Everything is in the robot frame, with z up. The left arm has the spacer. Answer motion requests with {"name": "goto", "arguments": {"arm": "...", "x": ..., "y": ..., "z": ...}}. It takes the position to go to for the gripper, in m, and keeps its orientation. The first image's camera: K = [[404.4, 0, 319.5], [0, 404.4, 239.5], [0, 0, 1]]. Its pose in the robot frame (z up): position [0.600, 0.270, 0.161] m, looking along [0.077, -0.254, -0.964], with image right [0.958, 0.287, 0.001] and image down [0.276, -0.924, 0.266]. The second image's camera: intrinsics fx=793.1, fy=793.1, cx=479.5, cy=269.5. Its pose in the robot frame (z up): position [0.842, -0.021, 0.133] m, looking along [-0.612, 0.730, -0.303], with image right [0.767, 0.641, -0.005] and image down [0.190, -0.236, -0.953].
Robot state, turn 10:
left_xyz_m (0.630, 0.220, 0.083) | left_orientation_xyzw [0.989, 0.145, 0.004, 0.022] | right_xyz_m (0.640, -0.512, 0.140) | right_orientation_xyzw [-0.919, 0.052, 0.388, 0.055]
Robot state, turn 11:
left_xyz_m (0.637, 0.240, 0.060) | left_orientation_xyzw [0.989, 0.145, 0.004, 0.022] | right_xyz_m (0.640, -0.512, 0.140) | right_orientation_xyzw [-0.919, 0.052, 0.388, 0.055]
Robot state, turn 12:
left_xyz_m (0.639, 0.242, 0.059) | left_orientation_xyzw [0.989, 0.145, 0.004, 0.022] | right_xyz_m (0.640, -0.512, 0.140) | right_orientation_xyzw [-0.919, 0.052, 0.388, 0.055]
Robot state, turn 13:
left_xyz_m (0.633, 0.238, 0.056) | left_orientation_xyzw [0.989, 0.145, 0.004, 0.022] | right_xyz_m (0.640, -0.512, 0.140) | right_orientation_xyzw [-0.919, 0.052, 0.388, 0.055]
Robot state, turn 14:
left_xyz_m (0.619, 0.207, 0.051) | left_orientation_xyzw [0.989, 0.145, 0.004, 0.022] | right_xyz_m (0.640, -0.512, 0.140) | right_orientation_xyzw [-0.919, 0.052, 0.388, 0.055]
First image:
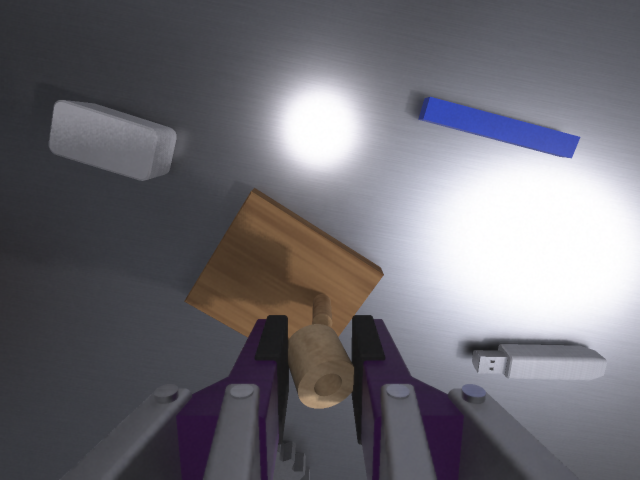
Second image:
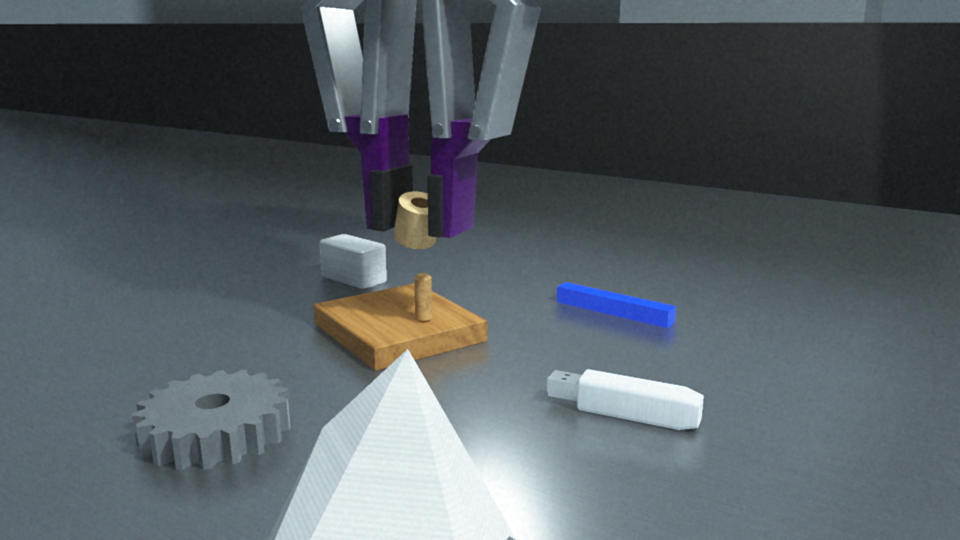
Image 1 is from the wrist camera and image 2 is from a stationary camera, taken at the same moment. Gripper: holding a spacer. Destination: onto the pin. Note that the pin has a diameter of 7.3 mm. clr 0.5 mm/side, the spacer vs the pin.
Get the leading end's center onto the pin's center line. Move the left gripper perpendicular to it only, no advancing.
{"name": "goto", "arguments": {"arm": "left", "x": 0.622, "y": 0.208, "z": 0.051}}
